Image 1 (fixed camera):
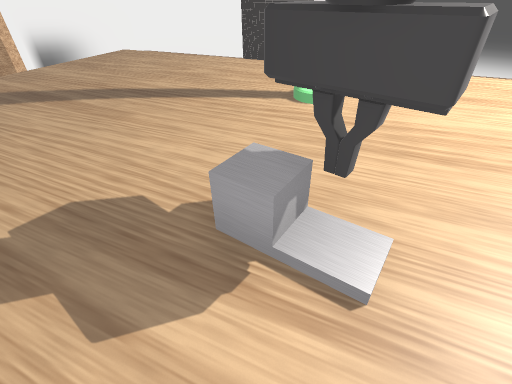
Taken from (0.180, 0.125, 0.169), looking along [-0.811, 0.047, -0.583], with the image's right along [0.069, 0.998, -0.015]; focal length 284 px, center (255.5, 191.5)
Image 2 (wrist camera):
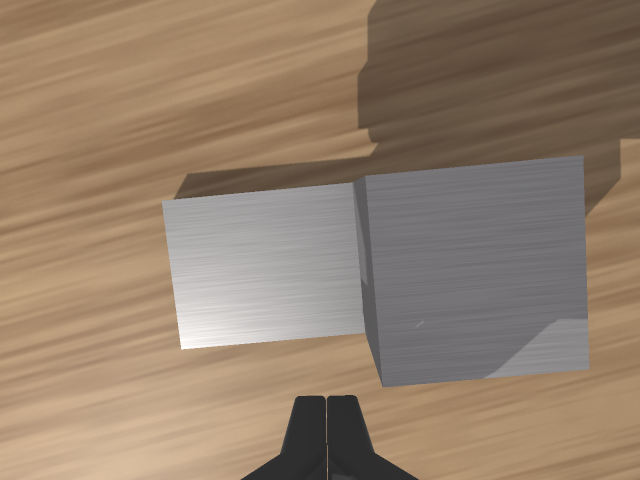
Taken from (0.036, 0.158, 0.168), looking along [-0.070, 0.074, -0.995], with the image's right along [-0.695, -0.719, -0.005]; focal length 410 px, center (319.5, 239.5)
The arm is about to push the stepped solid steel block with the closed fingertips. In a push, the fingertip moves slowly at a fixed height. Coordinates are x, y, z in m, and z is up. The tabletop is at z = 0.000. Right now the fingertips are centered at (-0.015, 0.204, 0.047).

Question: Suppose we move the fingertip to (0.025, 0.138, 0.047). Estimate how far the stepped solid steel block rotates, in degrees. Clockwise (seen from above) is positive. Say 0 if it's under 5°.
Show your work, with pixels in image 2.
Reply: The push goes from (326, 421) to (396, 178).
In image 2, it goes mostly up.
The center of mass is at (406, 260). Projected to the push's height, it's at (421, 271).
The push's line passes left of the center of mass.
Pushing up, left of the center of mass, turns it clockwise.
Answer: 8
